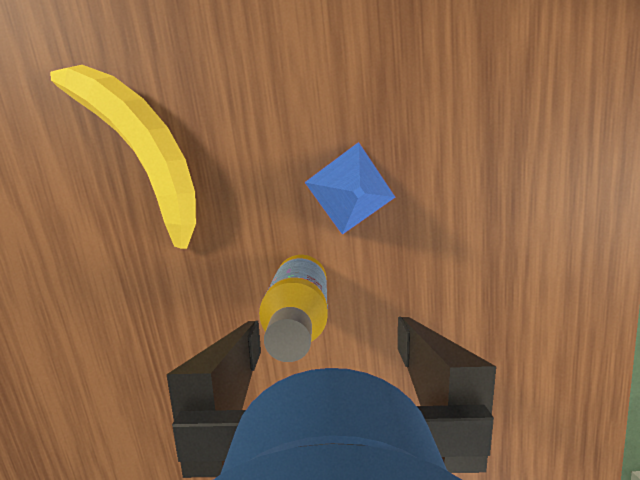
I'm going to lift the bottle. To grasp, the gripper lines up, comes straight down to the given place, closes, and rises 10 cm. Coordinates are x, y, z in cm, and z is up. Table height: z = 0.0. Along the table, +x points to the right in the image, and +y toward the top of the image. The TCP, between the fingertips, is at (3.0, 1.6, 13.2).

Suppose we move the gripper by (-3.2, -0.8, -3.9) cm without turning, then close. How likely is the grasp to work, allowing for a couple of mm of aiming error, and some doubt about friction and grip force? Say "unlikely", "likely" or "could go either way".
could go either way
